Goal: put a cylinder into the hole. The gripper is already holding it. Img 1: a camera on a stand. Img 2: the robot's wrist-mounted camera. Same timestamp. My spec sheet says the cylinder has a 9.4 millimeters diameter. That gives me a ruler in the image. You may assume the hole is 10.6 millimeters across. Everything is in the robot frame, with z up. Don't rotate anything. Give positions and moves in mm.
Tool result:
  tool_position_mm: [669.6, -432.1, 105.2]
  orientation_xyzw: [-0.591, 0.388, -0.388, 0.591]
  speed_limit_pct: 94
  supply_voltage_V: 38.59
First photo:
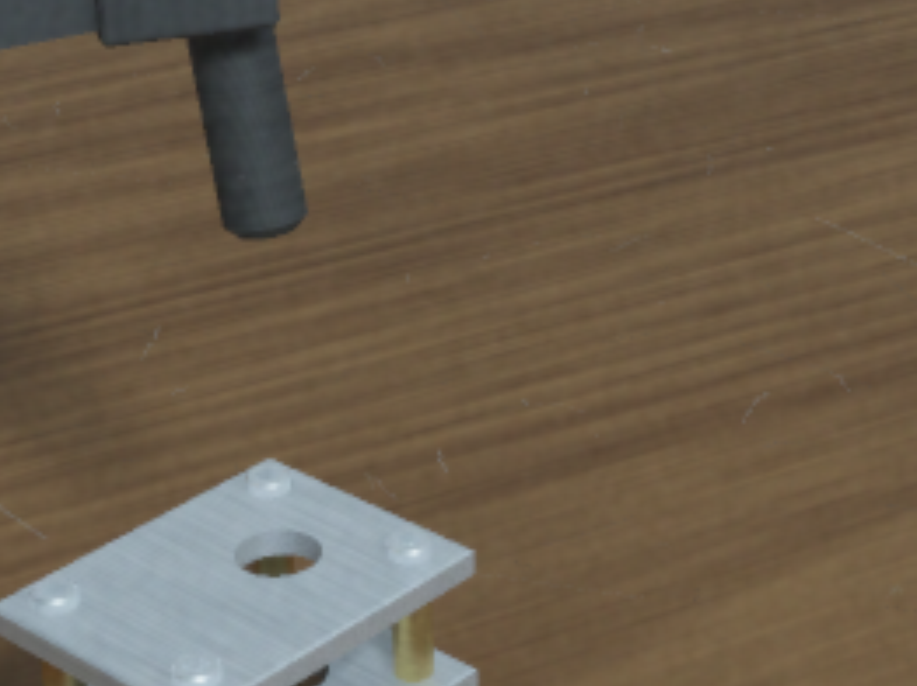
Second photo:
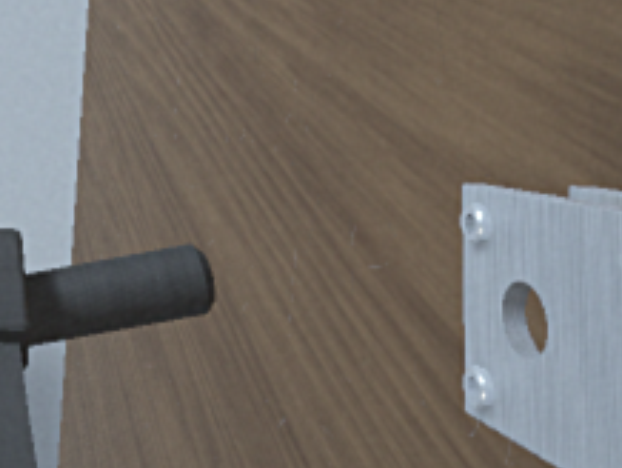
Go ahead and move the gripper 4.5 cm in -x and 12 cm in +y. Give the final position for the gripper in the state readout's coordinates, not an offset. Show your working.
Now at [669.6, -432.1, 105.2]
Move by [-45.0, 120.0, 0.0]
x: 669.6 - 45.0 = 624.6
y: -432.1 + 120.0 = -312.1
z: 105.2 + 0.0 = 105.2
=> [624.6, -312.1, 105.2]
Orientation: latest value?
[-0.591, 0.388, -0.388, 0.591]
